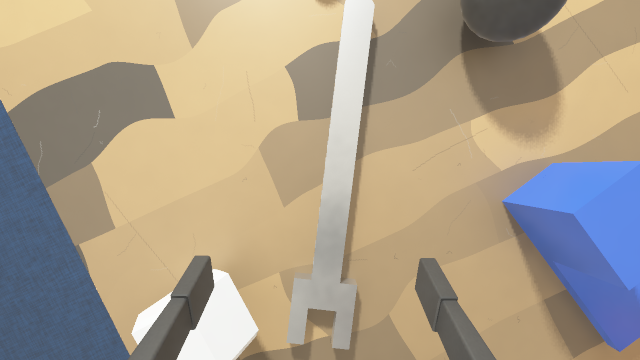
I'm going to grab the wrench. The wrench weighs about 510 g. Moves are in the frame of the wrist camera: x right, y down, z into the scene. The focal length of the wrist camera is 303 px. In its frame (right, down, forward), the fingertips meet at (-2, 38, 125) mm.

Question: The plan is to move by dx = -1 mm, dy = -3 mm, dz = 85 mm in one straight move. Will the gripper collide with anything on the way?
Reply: No.

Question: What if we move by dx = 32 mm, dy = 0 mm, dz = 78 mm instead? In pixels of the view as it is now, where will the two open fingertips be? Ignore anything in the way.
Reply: (302, 236) and (427, 237)

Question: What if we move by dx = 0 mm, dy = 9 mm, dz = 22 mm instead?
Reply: (229, 276) and (402, 278)
